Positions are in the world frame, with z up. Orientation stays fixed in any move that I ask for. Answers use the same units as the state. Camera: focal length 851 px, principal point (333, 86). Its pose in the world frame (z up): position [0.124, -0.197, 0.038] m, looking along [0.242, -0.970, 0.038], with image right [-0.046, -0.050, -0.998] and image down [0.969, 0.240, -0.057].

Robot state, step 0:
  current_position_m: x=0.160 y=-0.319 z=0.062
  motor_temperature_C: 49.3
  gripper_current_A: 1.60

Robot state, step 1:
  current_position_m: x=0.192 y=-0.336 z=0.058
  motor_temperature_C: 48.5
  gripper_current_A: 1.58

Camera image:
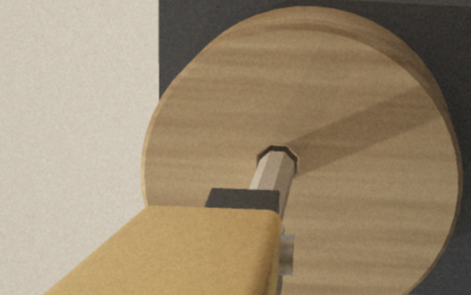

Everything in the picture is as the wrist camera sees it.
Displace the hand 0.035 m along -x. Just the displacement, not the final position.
x=-0.035 y=0.000 z=0.000

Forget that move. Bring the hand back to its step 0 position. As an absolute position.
x=0.160 y=-0.319 z=0.062
